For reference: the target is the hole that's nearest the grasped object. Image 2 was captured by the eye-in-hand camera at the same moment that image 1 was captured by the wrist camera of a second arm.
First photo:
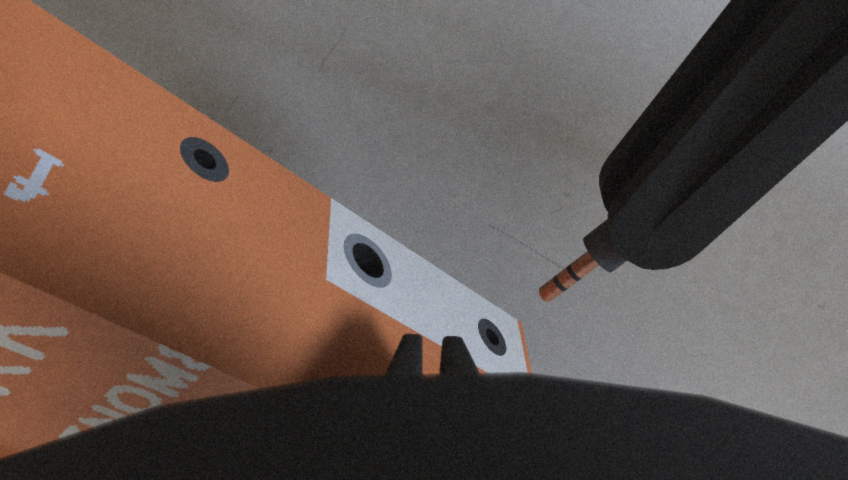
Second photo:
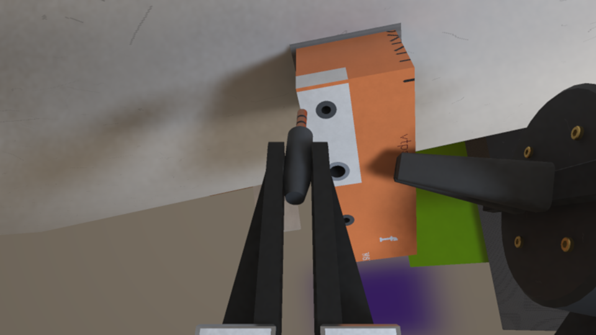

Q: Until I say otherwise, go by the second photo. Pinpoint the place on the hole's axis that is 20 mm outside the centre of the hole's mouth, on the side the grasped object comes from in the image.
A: [329, 140]
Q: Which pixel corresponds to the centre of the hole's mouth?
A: [326, 110]
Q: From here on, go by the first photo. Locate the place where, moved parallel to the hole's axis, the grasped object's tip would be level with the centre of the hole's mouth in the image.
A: [508, 318]
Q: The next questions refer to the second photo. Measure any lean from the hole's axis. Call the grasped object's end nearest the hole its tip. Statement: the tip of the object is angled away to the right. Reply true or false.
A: true
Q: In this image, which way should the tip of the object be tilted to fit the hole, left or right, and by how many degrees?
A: Left, 3.5 degrees
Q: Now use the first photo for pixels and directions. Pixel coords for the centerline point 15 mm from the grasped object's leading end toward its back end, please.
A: [602, 251]
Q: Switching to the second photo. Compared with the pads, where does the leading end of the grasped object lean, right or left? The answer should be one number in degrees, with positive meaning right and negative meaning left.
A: 3.3
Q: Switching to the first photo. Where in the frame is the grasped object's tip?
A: [542, 296]
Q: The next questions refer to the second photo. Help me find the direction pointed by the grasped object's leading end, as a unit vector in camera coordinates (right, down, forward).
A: [0.06, -0.67, 0.74]
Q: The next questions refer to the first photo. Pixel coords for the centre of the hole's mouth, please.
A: [492, 337]
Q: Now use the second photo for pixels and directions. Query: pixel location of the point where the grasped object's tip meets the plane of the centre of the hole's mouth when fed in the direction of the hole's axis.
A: [302, 99]
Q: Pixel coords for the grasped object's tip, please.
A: [302, 112]
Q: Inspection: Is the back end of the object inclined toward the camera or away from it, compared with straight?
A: The back end is inclined 2.3° away from the camera.
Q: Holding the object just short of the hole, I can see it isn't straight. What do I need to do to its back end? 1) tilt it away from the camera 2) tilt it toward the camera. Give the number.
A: 2
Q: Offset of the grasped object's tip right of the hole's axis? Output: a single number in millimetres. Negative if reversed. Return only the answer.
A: -8.8
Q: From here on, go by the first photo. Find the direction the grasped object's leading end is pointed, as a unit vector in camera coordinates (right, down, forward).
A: [-0.67, 0.60, 0.43]
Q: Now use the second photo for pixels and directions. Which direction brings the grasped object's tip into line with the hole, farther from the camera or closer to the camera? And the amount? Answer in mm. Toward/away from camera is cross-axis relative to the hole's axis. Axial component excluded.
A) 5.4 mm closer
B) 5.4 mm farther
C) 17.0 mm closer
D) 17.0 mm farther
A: B
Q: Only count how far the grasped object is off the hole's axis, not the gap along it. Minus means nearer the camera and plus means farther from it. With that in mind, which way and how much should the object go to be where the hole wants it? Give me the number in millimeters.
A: +5.4 mm
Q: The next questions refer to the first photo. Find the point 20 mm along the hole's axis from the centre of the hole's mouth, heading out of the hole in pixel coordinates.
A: [576, 283]
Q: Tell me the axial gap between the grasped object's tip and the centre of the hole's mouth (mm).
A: 9.1 mm
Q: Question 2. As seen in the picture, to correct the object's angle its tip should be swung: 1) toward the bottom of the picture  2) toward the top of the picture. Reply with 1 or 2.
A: 2
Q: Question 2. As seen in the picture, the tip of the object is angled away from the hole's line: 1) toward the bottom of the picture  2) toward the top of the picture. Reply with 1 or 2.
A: 1
